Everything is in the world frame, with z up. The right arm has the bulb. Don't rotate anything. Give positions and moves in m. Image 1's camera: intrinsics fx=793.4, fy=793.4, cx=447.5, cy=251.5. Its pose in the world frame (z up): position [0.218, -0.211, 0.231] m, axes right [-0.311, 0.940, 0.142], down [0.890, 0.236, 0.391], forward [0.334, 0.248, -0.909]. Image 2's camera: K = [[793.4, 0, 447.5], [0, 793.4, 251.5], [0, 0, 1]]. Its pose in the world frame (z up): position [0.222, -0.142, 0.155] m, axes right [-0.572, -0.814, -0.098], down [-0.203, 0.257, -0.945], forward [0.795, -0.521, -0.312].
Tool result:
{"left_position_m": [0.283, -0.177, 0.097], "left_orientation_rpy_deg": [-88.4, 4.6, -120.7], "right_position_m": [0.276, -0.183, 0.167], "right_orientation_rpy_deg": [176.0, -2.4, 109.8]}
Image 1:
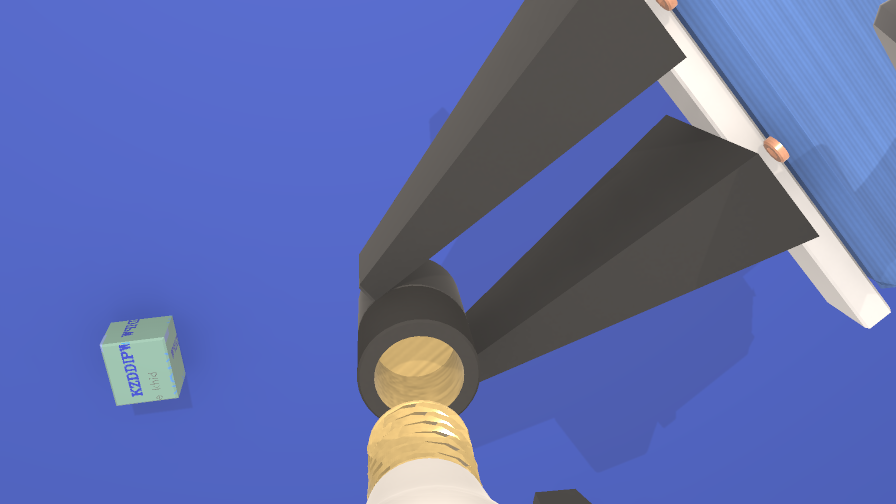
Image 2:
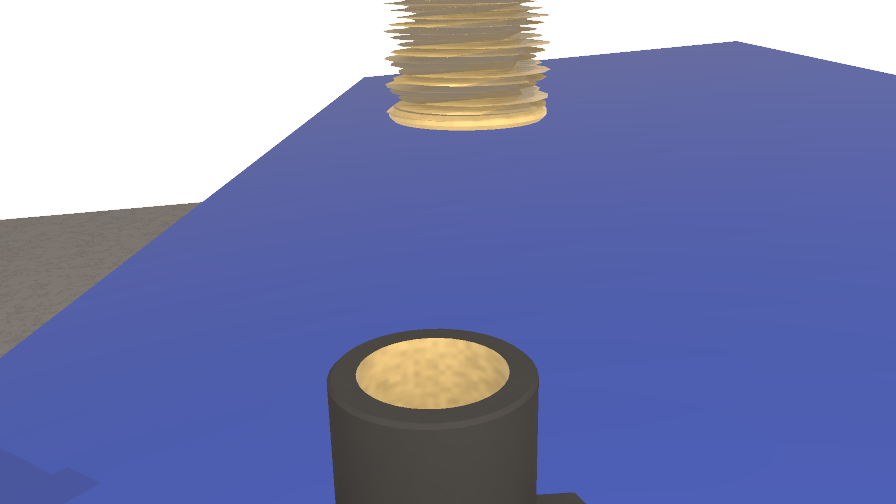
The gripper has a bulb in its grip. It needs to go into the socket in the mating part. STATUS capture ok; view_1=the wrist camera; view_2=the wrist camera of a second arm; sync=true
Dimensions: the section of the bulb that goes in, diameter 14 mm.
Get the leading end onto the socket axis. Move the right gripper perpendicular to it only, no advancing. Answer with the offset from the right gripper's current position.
[0.003, 0.003, 0.000]
